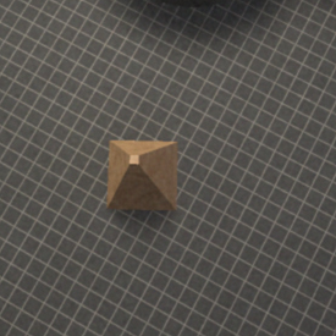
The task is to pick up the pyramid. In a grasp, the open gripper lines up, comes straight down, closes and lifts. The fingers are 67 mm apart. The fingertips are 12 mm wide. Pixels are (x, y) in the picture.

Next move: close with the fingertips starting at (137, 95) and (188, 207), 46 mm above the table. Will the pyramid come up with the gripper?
No
